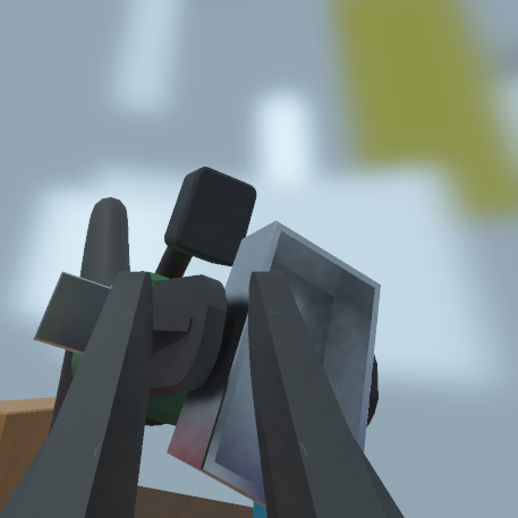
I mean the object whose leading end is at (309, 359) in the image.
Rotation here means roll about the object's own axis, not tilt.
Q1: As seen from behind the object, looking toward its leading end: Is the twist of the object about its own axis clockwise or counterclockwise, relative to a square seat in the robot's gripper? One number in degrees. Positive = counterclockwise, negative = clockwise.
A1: 10.5
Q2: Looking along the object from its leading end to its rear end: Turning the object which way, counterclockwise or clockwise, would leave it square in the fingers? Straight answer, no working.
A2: Counterclockwise
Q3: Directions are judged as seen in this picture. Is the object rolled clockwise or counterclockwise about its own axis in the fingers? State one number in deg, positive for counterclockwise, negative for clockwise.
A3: -10.5
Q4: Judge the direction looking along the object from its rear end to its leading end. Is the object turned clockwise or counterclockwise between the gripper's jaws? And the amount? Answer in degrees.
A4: Counterclockwise, 10.5°
